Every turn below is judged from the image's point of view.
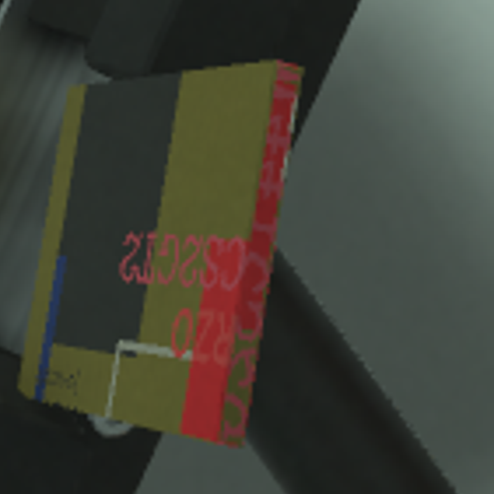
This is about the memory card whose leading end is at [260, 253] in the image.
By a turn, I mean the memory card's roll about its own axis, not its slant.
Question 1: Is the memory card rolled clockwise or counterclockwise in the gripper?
counterclockwise
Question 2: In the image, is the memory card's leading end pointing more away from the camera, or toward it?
toward
